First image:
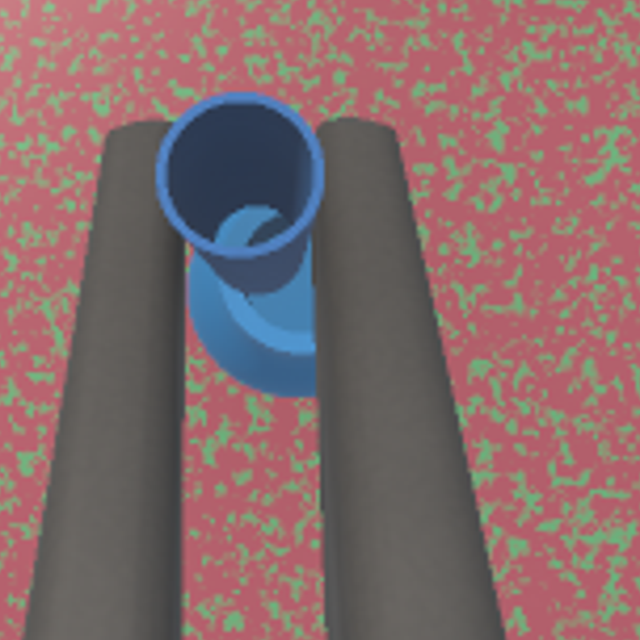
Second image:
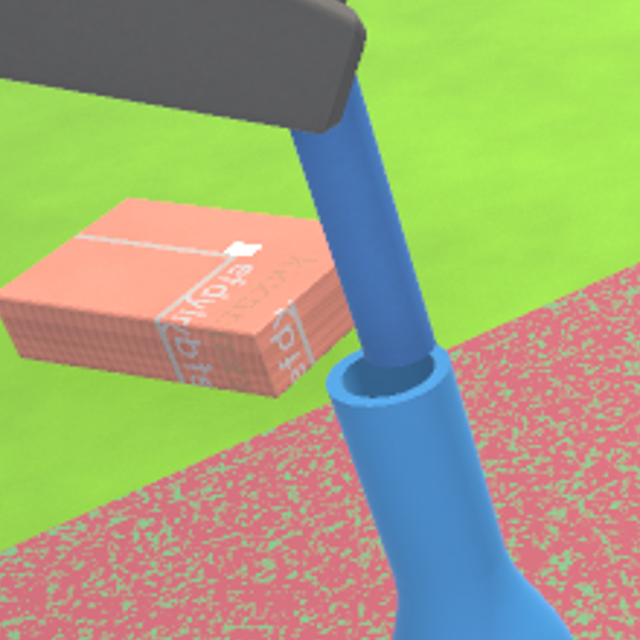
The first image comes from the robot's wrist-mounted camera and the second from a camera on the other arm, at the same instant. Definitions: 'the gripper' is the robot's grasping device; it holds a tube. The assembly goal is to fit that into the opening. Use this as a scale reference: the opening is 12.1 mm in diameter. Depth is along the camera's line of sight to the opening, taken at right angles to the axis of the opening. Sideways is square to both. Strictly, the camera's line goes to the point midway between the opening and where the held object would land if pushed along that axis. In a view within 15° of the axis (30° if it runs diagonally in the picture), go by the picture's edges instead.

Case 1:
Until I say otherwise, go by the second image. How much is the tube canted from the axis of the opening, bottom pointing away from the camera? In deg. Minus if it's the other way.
0
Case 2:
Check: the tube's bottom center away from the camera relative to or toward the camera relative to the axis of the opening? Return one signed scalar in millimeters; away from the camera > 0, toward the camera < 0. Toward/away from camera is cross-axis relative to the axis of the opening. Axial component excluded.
+4
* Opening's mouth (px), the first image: [301, 271]
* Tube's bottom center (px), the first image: [256, 247]
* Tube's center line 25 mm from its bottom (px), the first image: [252, 230]
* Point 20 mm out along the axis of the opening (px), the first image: [304, 261]
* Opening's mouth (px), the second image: [388, 372]
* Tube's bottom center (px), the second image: [400, 348]
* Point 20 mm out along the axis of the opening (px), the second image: [342, 230]
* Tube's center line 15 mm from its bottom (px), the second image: [367, 244]
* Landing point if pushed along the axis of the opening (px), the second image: [401, 351]
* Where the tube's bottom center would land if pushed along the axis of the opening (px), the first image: [256, 248]
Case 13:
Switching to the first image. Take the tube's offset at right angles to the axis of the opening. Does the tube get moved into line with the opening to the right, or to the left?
right
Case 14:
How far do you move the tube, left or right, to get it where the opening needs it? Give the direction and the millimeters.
4 mm right
